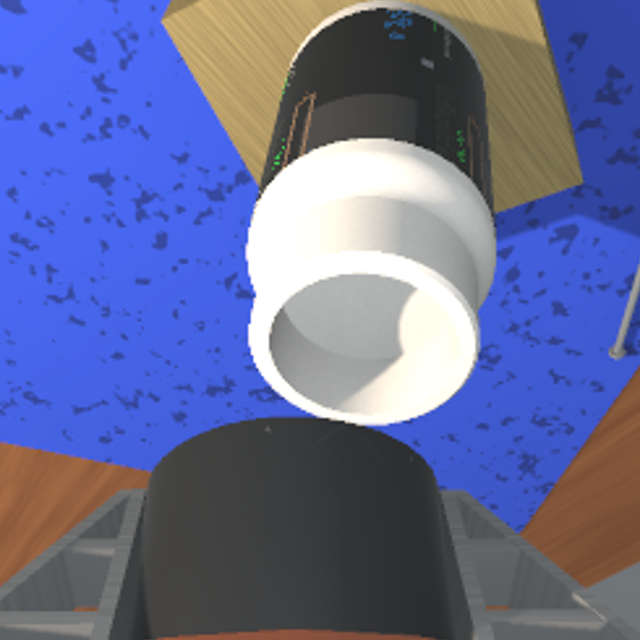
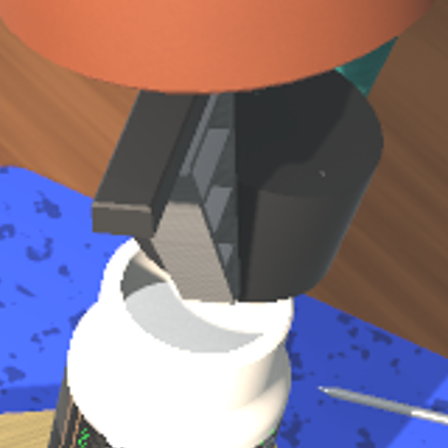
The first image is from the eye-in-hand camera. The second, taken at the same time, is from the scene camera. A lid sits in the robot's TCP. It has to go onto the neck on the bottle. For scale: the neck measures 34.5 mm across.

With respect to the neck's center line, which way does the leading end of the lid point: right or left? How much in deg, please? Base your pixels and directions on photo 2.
left, 6.6 degrees

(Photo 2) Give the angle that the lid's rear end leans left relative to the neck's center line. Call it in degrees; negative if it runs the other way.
-6.6

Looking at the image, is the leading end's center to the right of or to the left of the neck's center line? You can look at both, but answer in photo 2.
right

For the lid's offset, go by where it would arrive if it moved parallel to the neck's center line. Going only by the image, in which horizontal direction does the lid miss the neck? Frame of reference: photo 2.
Rightward

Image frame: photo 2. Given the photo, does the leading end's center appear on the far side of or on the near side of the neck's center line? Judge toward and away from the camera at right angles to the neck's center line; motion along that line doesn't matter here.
near side

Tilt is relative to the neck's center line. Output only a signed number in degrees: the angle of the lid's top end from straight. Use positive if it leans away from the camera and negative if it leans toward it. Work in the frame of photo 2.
5.8

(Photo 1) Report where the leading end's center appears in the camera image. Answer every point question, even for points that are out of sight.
(293, 500)

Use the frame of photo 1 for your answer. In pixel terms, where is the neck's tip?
(362, 350)

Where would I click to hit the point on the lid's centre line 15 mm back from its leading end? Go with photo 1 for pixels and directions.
(293, 606)

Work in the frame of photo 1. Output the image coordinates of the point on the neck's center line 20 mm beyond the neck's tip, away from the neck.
(354, 451)

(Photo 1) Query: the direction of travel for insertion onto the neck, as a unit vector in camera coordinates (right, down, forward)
[0.09, -0.77, 0.63]

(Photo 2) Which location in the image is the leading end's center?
(227, 224)

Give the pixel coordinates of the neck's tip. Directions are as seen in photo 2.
(199, 293)

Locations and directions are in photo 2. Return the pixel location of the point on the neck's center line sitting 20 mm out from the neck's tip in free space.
(218, 218)

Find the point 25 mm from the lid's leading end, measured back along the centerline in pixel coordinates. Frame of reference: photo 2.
(273, 118)

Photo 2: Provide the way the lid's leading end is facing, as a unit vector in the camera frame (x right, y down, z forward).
[-0.18, 0.63, 0.75]

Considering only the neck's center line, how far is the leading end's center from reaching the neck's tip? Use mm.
27.2 mm

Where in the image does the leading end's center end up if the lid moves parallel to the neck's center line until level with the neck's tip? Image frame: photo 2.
(200, 326)

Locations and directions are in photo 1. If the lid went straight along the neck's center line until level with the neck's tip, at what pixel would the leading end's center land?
(313, 357)

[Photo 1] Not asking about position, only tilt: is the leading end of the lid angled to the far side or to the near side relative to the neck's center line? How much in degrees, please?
near side, 5.9 degrees

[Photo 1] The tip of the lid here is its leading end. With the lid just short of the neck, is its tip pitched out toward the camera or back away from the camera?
Out toward the camera

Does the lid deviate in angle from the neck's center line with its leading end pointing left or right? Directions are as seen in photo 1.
left

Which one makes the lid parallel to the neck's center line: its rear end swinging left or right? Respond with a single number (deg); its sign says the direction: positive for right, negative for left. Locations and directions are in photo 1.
-6.5
